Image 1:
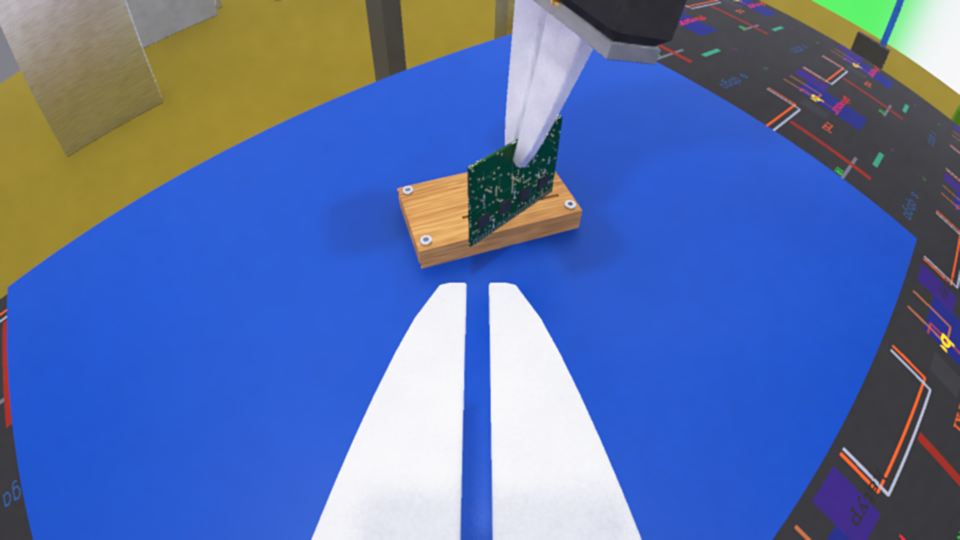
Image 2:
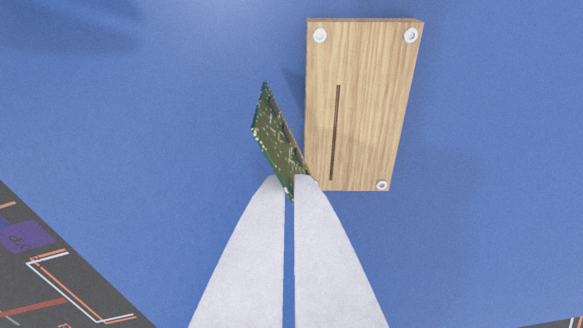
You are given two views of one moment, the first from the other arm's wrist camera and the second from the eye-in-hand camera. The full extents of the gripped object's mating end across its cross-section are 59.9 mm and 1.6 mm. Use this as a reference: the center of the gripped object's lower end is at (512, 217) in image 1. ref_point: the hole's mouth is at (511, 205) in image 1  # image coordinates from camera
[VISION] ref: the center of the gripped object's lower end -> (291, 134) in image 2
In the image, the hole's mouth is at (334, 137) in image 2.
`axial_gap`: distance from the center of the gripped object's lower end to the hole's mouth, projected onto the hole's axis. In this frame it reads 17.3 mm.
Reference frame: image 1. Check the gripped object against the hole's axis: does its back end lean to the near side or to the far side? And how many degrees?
0.0 degrees

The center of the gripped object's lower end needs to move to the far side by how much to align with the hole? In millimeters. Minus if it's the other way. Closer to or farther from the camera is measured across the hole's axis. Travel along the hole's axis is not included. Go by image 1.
26.4

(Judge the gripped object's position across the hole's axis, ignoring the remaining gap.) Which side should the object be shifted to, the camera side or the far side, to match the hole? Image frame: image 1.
The far side, 26.4 mm.

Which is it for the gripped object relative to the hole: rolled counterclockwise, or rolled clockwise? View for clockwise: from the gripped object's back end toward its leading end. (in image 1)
counterclockwise

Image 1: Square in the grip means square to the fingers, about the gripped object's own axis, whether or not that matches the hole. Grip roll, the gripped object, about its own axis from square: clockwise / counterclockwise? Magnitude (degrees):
counterclockwise, 23.7 degrees
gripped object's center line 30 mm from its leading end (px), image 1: (516, 172)
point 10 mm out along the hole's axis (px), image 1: (512, 193)
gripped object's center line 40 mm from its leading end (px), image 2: (290, 181)
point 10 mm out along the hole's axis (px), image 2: (336, 145)
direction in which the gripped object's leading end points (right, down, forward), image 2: [0.01, -0.54, 0.84]
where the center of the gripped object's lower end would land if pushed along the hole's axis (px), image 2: (291, 120)
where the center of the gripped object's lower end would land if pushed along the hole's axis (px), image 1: (511, 239)
